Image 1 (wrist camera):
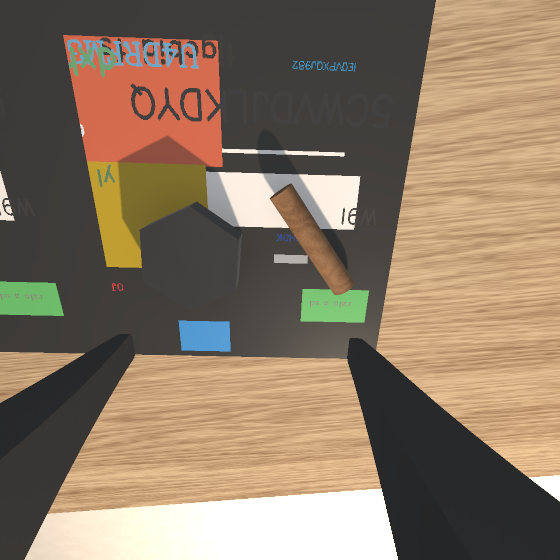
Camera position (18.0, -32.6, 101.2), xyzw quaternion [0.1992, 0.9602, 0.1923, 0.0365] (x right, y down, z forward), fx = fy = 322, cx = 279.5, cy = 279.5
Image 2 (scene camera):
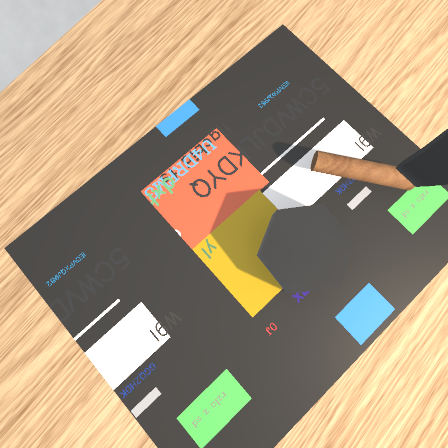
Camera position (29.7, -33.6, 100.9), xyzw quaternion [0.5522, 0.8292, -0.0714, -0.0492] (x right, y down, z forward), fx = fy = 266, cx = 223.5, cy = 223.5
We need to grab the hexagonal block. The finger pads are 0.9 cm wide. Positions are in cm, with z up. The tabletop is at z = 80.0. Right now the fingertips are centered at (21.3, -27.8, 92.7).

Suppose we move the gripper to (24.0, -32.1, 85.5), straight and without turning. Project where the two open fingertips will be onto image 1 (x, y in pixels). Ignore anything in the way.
(95, 208) and (236, 211)

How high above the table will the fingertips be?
5.5 cm

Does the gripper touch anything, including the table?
No

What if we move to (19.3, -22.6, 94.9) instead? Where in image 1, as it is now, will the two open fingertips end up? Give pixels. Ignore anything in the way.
(258, 501) and (483, 503)

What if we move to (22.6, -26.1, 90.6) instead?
(151, 358) and (320, 361)

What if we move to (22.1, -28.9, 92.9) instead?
(84, 328) and (311, 332)

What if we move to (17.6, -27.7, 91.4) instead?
(247, 283) and (447, 288)
